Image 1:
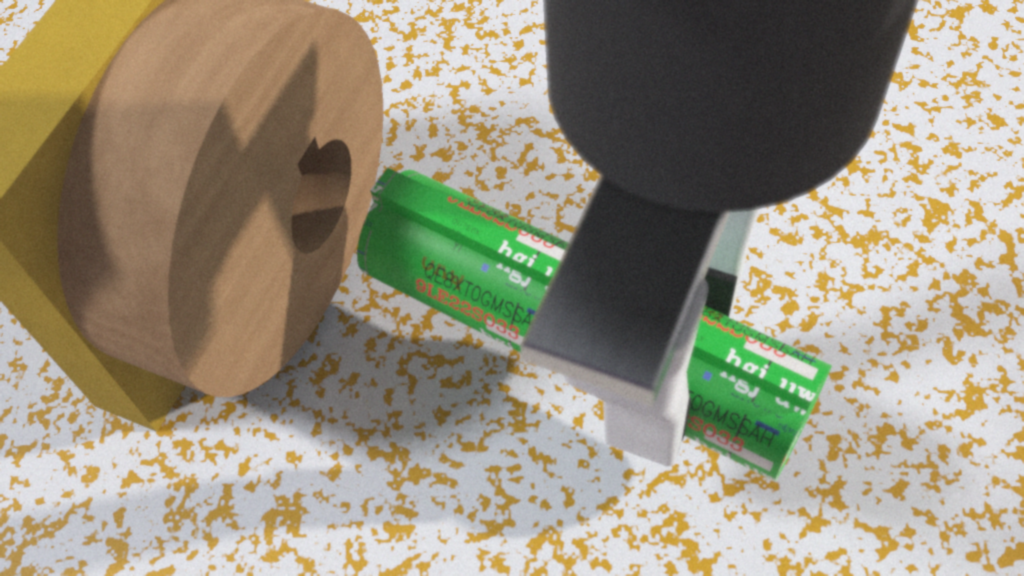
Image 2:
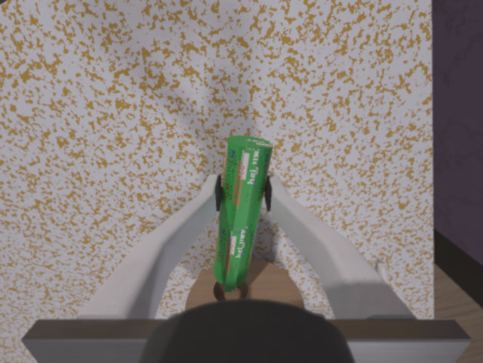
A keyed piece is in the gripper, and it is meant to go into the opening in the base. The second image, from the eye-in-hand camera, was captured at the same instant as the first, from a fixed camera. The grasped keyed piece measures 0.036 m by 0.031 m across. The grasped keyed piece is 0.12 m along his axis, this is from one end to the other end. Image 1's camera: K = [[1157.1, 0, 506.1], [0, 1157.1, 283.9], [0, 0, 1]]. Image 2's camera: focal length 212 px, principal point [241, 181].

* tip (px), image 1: [390, 222]
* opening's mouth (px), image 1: [322, 196]
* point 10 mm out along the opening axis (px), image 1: [354, 207]
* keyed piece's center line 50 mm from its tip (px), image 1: [551, 300]
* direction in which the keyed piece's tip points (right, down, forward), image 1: [-0.86, -0.42, 0.30]
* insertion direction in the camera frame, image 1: [-0.92, -0.31, 0.25]
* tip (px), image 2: [230, 271]
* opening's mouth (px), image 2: [230, 288]
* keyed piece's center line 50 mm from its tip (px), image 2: [237, 226]
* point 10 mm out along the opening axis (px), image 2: [230, 281]
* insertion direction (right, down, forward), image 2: [0.00, 0.90, 0.43]
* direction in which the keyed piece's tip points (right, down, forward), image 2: [-0.13, 0.90, 0.42]
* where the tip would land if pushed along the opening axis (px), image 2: [230, 287]
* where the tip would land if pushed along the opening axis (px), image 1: [323, 200]

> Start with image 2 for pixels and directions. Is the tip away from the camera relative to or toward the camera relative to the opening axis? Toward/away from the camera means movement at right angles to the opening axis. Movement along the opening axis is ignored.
away

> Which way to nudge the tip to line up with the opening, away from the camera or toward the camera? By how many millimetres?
toward, 2 mm

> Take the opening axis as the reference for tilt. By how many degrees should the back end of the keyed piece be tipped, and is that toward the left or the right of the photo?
8°, toward the left.
